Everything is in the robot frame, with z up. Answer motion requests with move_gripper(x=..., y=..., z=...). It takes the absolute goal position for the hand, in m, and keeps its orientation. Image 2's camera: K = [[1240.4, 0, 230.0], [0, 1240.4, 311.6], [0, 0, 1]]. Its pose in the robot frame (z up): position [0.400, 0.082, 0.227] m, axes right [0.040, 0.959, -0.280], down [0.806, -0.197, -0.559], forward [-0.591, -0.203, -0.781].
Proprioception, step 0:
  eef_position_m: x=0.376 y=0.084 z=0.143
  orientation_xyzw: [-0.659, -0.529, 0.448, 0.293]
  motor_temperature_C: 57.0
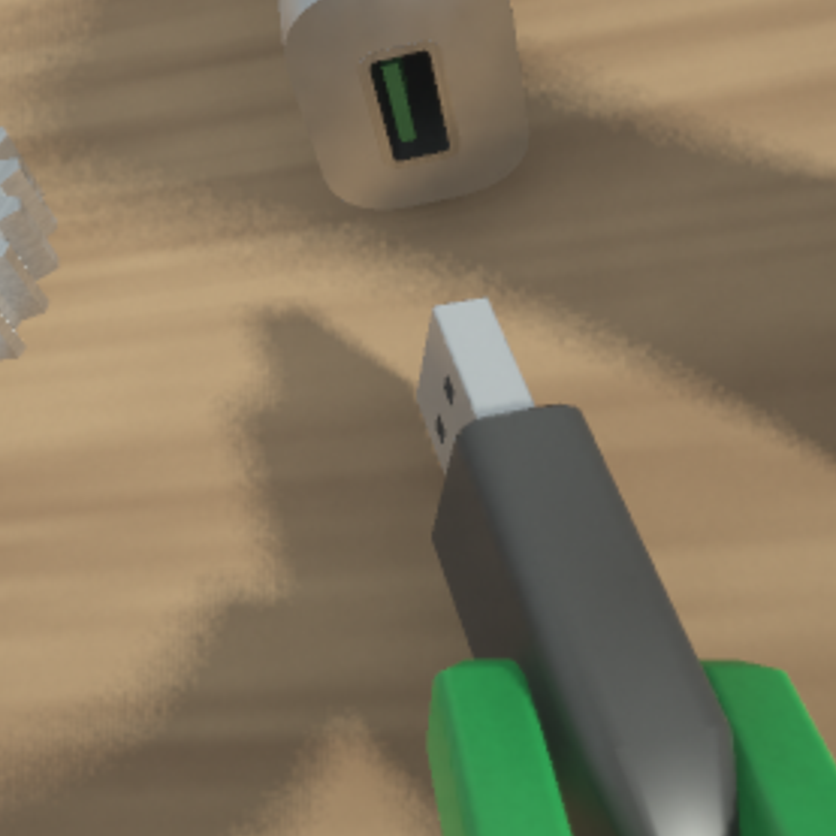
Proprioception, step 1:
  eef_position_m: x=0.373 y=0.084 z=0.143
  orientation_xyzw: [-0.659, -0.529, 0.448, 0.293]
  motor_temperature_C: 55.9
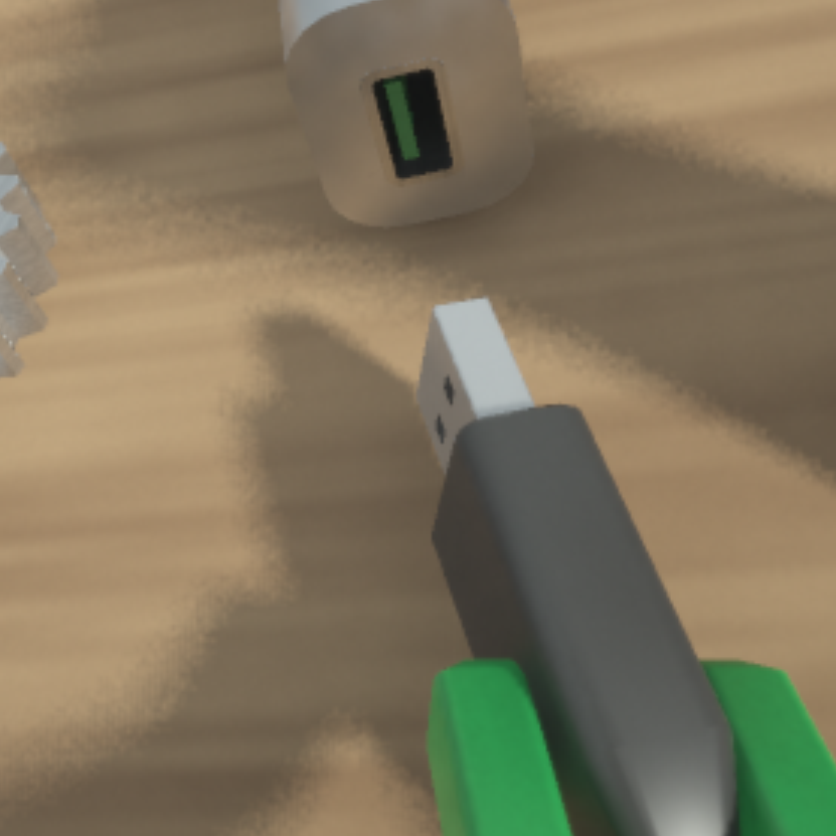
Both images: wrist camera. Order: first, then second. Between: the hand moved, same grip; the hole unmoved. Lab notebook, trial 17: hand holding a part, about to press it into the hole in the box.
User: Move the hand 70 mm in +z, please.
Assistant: move_gripper(x=0.373, y=0.084, z=0.213)
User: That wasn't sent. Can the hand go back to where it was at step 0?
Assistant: move_gripper(x=0.376, y=0.084, z=0.143)
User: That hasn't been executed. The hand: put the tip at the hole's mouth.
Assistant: move_gripper(x=0.353, y=0.085, z=0.148)
